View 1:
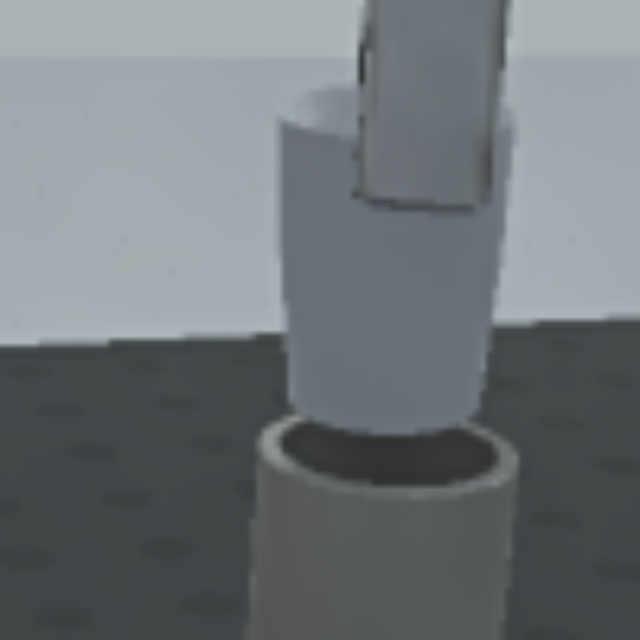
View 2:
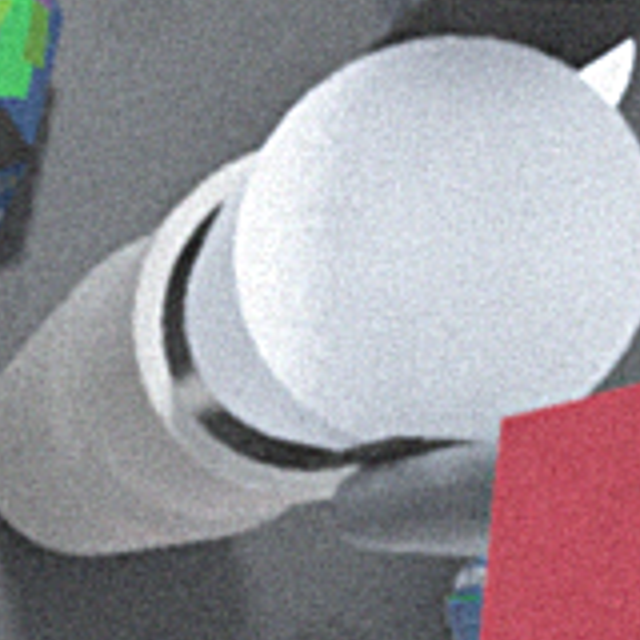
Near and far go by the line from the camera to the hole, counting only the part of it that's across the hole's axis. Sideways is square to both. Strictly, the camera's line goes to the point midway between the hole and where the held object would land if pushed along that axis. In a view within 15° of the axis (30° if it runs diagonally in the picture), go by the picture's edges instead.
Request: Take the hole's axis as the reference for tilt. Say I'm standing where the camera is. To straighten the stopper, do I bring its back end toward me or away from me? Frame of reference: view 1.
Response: Away

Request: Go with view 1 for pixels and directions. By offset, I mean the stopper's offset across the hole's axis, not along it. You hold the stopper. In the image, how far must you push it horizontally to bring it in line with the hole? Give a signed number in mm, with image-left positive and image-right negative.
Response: -1 mm

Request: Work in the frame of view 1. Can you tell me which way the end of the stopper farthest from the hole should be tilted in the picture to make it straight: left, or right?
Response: Right

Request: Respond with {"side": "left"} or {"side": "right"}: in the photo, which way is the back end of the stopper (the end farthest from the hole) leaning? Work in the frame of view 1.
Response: {"side": "left"}

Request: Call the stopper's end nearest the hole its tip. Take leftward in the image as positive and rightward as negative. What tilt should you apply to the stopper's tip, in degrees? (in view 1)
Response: 2°
